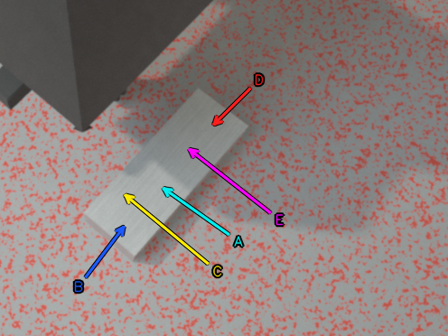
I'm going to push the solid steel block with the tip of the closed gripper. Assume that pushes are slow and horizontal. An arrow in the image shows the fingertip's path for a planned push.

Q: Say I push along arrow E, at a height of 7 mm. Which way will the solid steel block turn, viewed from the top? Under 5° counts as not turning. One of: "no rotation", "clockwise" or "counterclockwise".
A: counterclockwise
